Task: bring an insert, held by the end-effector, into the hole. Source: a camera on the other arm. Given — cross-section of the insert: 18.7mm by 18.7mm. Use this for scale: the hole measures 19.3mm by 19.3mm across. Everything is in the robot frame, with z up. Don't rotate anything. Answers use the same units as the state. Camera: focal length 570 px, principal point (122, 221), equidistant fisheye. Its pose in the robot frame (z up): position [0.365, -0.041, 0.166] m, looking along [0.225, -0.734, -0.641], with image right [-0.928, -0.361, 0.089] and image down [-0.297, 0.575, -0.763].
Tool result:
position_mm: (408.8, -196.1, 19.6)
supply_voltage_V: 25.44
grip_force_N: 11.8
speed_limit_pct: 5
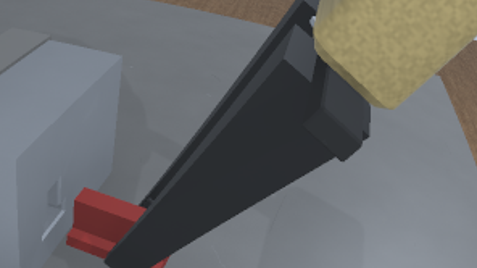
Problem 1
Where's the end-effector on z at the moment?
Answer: 19.6 mm
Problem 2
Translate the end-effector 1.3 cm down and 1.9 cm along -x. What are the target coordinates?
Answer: (389.8, -196.1, 6.6)
